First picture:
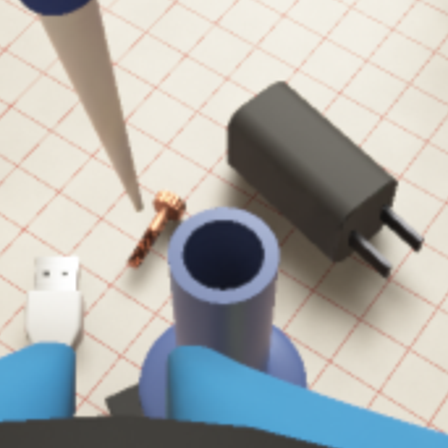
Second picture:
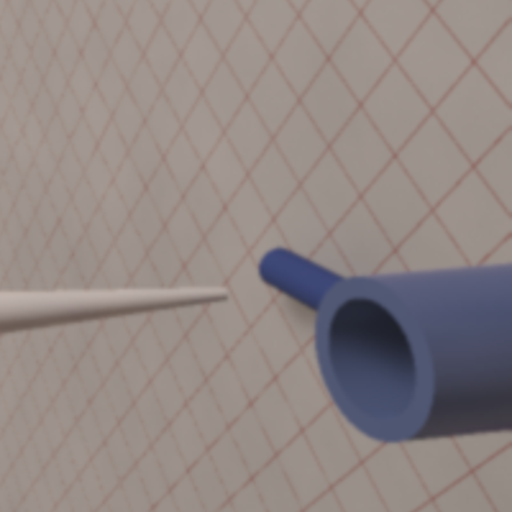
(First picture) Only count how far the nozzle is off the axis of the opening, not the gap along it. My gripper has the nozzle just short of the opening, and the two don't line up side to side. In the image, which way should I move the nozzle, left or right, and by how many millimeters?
Right, 14.6 mm
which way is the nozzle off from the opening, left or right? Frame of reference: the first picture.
left
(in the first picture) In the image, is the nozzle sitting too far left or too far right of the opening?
Left
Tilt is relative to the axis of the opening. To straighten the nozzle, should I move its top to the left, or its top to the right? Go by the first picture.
Top to the right
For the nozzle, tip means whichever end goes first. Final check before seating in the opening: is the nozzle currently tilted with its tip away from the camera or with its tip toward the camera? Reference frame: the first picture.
It is tilted with its tip 2° away from the camera.
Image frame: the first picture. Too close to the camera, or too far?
Too far.
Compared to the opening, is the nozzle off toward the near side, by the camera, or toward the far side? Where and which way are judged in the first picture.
Toward the far side, 4.4 mm.
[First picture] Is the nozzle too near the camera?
No
